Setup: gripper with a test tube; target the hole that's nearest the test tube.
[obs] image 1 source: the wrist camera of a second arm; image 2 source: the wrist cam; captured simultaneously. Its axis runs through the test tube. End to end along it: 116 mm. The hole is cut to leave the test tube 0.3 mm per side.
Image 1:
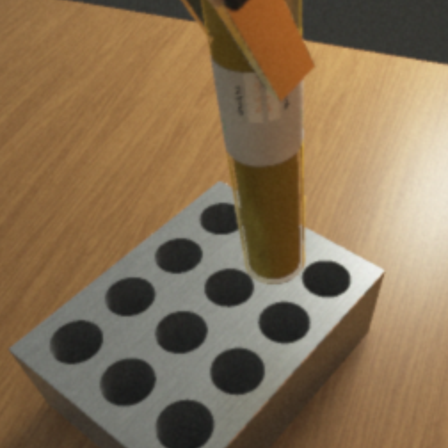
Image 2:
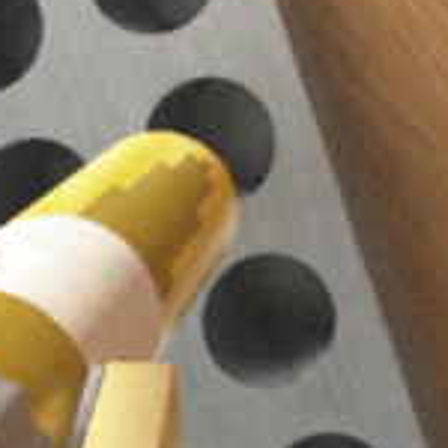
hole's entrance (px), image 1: (284, 322)
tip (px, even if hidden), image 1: (274, 261)
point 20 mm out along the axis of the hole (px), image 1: (285, 294)
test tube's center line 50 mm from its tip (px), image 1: (265, 158)
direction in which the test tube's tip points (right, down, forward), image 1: [0.08, 0.50, 0.86]
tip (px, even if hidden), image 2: (160, 209)
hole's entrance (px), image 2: (209, 143)
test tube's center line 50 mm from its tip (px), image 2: (72, 303)
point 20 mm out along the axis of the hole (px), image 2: (189, 154)
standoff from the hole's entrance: 44.6 mm
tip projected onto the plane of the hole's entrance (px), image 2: (210, 175)
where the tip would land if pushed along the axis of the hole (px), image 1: (273, 327)
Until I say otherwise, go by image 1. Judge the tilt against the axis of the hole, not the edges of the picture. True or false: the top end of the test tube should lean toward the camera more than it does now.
False
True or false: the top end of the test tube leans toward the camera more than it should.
True
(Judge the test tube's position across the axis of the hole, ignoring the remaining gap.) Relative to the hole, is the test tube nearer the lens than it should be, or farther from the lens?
Nearer
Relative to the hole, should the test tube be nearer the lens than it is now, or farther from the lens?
Farther
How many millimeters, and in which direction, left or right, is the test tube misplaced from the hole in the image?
4.8 mm, left
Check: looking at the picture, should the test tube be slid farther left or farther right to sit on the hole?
Farther right
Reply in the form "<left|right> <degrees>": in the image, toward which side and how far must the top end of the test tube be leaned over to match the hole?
right 4
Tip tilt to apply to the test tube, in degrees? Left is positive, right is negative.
+4°
